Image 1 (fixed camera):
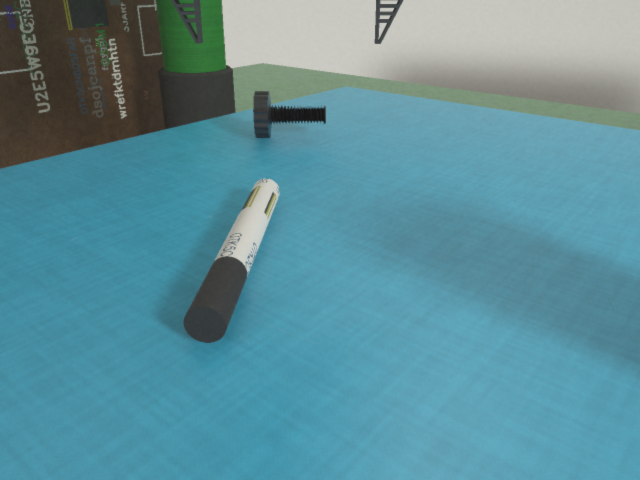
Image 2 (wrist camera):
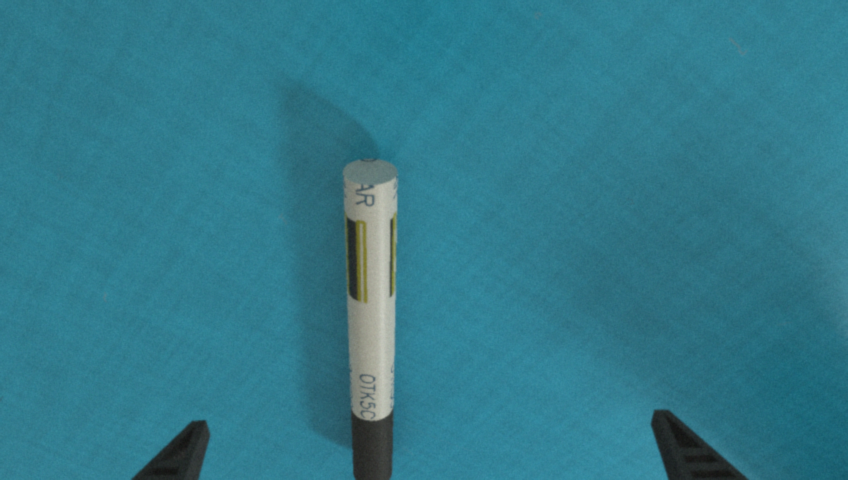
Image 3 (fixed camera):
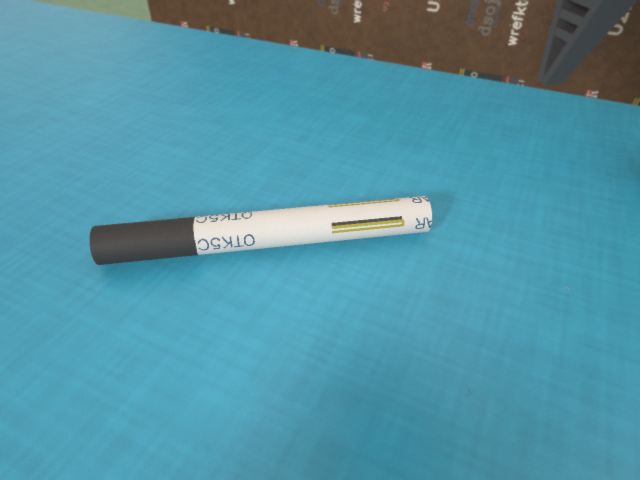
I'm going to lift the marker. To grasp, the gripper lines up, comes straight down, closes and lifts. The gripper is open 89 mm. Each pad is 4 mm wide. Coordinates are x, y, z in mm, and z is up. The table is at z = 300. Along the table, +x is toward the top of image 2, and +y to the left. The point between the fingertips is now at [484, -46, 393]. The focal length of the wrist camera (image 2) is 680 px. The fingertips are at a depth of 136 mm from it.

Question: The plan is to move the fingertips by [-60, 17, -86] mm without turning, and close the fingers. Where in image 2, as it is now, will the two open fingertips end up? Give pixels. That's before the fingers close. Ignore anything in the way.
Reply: [249, 348] and [501, 342]

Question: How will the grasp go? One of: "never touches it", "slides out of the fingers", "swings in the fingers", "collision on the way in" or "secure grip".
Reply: secure grip

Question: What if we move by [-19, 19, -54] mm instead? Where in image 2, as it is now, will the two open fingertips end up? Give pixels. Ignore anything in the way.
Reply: [200, 320] and [516, 312]

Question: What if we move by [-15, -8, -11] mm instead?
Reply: [266, 433] and [659, 423]

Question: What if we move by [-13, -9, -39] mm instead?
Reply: [291, 341] and [636, 333]
